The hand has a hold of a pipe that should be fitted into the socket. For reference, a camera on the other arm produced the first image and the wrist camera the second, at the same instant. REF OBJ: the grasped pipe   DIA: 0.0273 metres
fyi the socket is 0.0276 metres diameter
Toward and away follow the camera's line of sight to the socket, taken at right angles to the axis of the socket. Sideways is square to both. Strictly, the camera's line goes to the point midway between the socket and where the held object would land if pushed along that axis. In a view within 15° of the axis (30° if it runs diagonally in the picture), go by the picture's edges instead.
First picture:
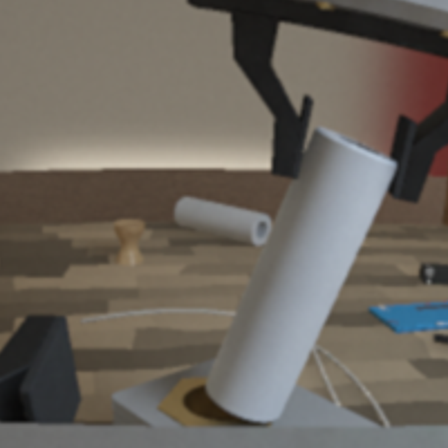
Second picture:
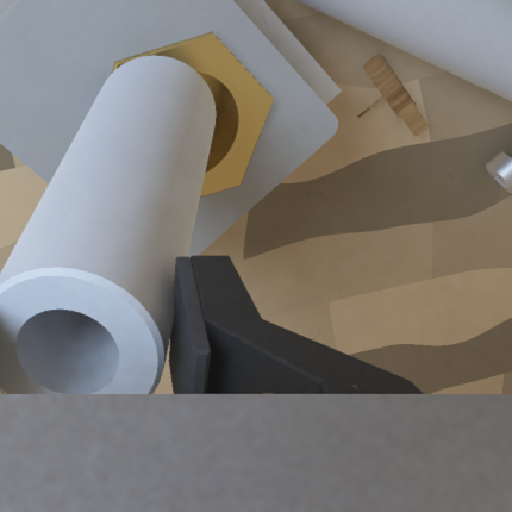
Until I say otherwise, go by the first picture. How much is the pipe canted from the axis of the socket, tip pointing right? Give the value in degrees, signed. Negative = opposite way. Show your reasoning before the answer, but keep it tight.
Tip at (243, 397)
50 mm back along its center line: (302, 266)
If it were straight, that would be at (250, 255)
The difference has a component of 53.0 px right
At about 3.21 px/mm, that's 53.0 / 3.21 = 16.5 mm
Its tail end leans asin(16.5 / 50) = 19° that way, so its tip points left
=> -19
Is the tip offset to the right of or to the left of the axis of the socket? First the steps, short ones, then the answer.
Tip at (243, 397), socket at (222, 401)
Gap along the axis ≈ 4.6 mm
Pushed straight in, it lands at (243, 409)
Its miss has a component of 21.1 px right
Scale that way ≈ 2.91 px/mm
Offset = 21.1 / 2.91 = 7.3 mm
=> Right
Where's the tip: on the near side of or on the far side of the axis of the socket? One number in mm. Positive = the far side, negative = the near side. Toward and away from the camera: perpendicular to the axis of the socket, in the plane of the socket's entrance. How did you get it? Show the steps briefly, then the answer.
The first picture: tip at (243, 397), socket at (222, 401)
The second picture: tip at (155, 114), socket at (181, 127)
Let g be the gap along the axis, d the offset away from the first picture's camera, and s the offset to the right in the first picture
s ≈ 7.3 mm
In the first picture it looks 1.3 mm out along the axis: 0.88 g + 0.47 d - 0.01 s = 1.3
In the second picture it looks -5.7 mm out along the axis: 0.44 g + 0.78 d - 0.45 s = -5.7
Solving: g = 4.6 mm, d = -5.7 mm
=> -5.7
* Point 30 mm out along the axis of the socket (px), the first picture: (224, 320)
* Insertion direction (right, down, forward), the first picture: [-0.06, 0.92, 0.40]
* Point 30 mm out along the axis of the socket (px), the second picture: (214, 182)
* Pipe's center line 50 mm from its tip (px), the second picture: (118, 216)
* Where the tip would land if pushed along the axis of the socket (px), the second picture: (151, 107)
